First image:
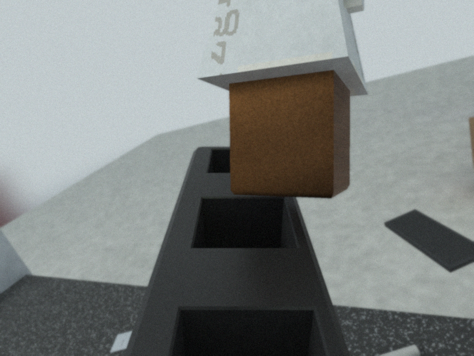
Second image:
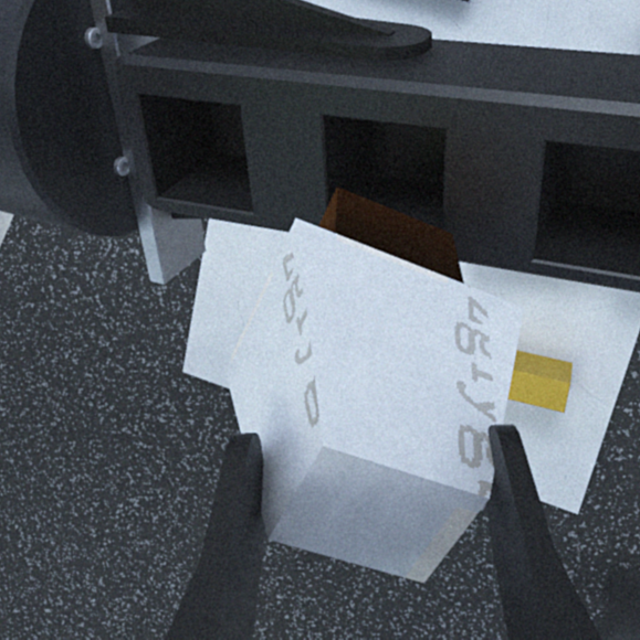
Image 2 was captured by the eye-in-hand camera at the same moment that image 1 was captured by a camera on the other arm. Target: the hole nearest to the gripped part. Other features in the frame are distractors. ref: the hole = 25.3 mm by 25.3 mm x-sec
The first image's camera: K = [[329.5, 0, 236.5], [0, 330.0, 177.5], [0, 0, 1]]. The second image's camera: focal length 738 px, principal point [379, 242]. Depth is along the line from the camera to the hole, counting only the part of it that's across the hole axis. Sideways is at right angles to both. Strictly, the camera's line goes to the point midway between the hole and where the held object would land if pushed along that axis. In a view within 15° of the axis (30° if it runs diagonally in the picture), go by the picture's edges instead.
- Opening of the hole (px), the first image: [244, 218]
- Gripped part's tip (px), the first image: [294, 191]
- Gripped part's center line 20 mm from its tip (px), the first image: [293, 115]
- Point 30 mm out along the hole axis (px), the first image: [245, 111]
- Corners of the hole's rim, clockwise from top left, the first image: [202, 197], [283, 197], [297, 247], [192, 247]
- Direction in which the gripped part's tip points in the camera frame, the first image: [0.01, 1.00, 0.06]
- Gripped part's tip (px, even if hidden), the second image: [369, 257]
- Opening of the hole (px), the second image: [382, 181]
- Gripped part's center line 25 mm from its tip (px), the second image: [371, 331]
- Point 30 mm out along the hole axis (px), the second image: [323, 255]
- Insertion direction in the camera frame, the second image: [0.35, -0.49, 0.80]
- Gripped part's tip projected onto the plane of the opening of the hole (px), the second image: [383, 237]
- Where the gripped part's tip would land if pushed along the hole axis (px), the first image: [291, 219]

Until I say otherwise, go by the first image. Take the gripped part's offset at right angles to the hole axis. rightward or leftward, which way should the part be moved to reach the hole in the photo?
leftward

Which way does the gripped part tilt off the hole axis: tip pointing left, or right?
Right

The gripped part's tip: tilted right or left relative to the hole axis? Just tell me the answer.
Right

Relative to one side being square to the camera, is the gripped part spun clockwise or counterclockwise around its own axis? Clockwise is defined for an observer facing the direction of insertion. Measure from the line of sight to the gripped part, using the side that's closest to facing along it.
Clockwise

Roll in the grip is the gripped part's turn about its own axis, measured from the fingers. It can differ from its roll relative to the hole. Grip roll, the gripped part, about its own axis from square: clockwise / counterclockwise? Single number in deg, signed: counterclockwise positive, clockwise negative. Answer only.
-26

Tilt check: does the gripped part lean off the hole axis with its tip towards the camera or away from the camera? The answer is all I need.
Towards

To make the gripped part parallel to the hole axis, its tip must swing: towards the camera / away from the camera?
Away

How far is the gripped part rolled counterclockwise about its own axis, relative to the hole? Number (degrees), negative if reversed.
-26

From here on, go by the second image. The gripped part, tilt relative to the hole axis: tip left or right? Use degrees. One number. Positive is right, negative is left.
-18

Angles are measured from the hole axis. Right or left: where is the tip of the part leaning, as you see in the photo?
left
